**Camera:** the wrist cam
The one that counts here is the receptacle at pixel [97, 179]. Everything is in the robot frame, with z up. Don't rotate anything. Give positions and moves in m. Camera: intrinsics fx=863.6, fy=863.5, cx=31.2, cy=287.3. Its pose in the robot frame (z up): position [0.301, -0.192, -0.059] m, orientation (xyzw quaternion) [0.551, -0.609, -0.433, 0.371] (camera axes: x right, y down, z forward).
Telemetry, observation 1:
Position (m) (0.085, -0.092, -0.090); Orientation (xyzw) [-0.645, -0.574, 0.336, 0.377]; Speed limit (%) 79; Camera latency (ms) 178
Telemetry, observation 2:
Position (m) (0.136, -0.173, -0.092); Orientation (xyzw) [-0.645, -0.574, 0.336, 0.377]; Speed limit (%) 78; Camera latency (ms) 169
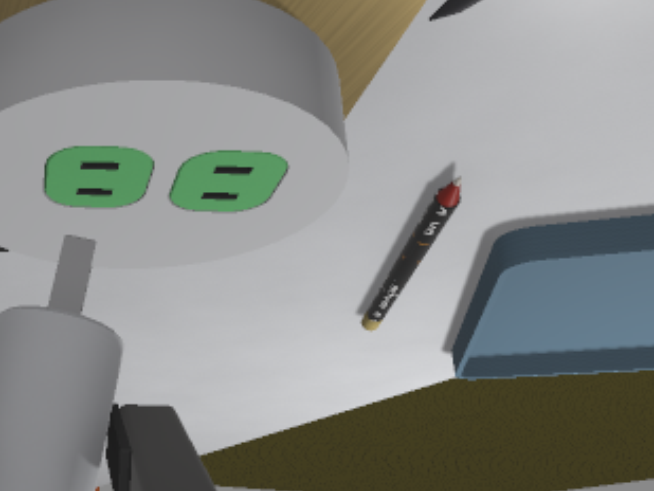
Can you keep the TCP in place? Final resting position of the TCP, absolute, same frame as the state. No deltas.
(0.136, -0.173, -0.092)
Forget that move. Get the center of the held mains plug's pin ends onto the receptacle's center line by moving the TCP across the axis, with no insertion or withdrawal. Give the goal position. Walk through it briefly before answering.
Now at (0.136, -0.173, -0.092)
Move by (-0.014, -0.003, 0.000)
x: 0.136 - 0.014 = 0.122
y: -0.173 - 0.003 = -0.176
z: -0.092 + 0.000 = -0.092
Answer: (0.122, -0.176, -0.092)
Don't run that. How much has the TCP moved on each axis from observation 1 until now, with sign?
(0.051, -0.081, -0.002)
